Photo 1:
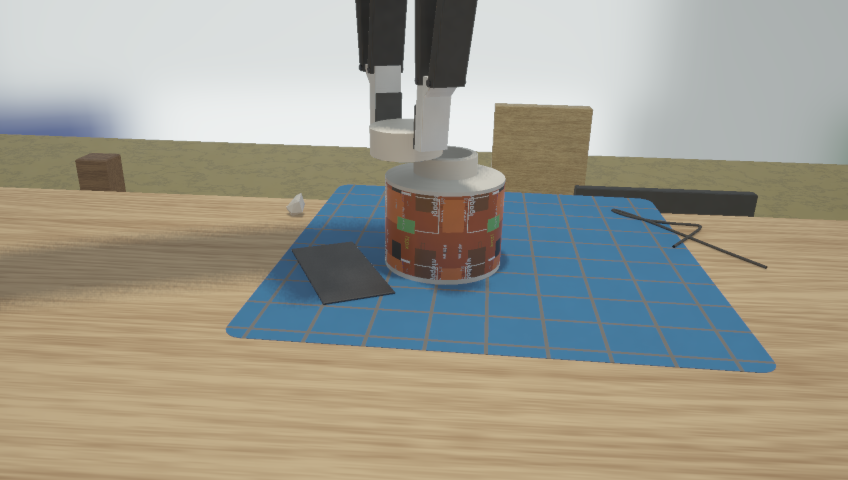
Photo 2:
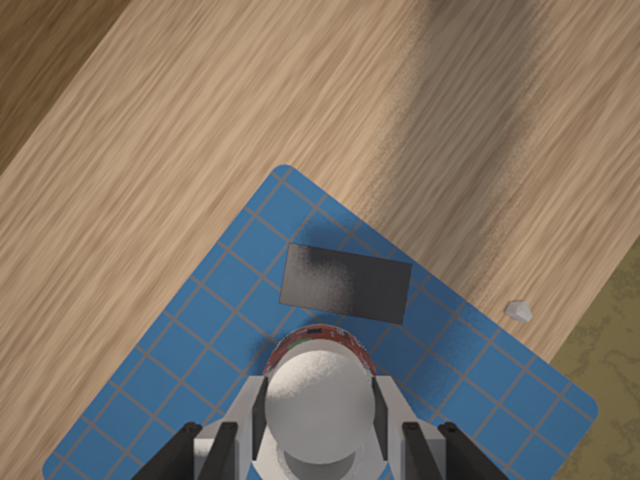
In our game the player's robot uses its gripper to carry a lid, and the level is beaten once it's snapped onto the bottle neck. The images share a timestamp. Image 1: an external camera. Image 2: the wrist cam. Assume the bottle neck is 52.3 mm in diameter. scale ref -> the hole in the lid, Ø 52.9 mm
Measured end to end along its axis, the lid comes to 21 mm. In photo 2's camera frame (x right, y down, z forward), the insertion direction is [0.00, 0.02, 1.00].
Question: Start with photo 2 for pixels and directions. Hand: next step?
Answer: Shift the lid 37 mm to the far side. Then push it straight on.
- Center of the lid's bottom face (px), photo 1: (406, 153)
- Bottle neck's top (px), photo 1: (445, 152)
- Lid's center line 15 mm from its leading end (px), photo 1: (406, 133)
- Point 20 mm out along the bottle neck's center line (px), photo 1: (446, 127)
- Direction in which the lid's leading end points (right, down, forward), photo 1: [0.00, 0.93, 0.38]
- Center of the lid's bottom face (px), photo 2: (319, 388)
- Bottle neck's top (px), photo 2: (319, 449)
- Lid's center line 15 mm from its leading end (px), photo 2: (319, 400)
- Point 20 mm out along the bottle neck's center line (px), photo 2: (319, 474)
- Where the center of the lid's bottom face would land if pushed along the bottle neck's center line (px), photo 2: (319, 385)
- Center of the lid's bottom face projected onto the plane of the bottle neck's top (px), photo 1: (406, 157)
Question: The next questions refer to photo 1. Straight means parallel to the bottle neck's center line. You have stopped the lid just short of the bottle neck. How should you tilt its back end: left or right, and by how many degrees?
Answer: Right, 2°
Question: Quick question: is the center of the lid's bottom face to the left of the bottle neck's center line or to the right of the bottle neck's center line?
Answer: Left
